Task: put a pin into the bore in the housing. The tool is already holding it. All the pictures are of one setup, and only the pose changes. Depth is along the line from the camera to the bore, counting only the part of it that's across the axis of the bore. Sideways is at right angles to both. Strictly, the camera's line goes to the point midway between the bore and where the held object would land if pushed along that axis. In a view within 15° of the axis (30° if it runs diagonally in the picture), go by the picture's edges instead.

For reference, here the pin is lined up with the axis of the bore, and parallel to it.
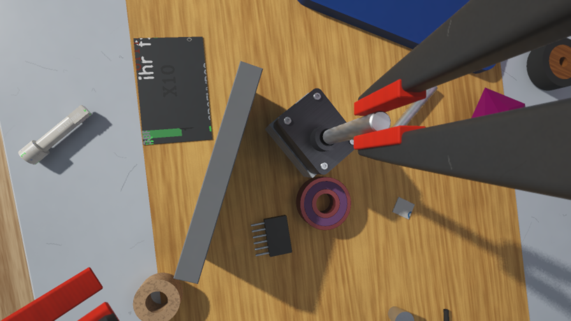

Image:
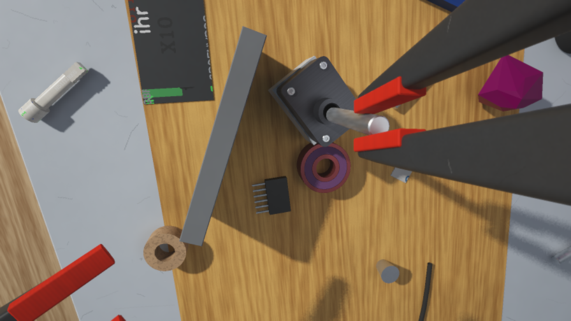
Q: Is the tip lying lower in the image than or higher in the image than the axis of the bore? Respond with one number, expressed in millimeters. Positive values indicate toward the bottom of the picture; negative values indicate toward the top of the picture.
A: 1.5

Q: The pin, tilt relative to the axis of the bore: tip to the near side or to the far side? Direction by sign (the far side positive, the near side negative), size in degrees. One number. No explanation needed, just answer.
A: 1

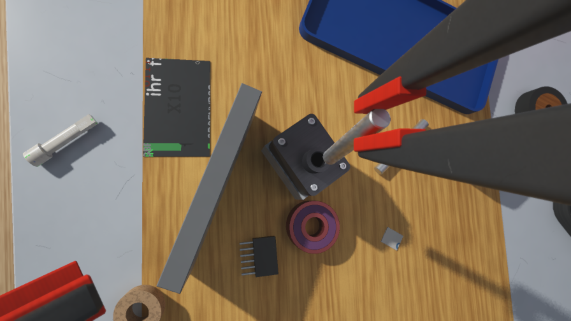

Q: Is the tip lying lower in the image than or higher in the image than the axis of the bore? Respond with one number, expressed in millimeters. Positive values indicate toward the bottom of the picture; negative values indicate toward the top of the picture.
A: 1.4

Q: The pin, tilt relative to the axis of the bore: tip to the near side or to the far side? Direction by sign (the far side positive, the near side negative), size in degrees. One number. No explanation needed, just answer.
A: -3

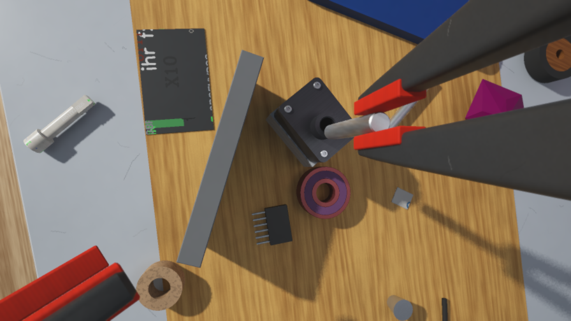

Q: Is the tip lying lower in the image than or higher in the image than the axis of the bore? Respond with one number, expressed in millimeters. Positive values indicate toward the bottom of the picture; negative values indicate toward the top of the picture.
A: 5.2

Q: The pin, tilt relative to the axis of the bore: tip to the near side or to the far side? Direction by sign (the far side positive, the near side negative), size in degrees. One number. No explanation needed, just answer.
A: 2

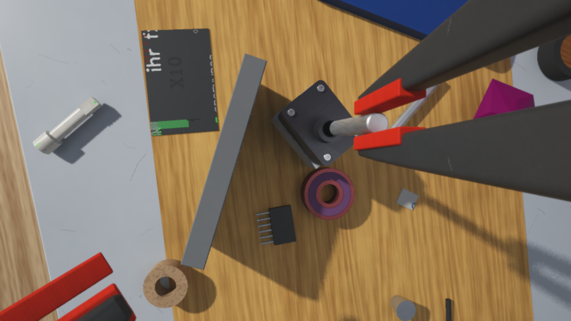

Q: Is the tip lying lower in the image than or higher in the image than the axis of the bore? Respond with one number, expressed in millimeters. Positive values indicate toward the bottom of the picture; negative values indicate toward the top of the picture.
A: 0.6

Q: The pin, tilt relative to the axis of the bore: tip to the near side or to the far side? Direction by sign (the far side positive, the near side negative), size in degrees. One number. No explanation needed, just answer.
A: 4

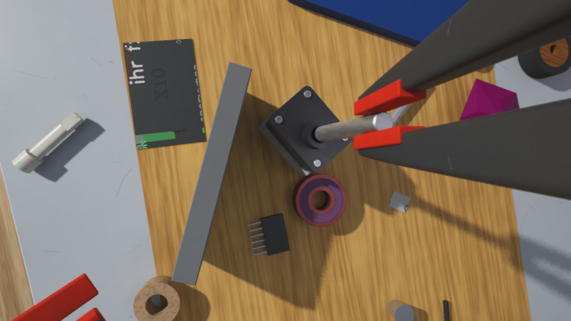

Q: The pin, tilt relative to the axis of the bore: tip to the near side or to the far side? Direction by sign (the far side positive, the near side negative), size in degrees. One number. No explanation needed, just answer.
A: -5

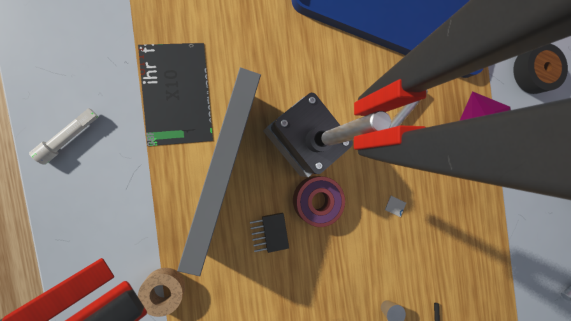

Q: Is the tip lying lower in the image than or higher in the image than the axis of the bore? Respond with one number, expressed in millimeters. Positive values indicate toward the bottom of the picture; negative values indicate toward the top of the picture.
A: 0.9

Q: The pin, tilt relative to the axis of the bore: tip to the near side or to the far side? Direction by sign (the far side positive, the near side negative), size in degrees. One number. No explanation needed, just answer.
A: -1
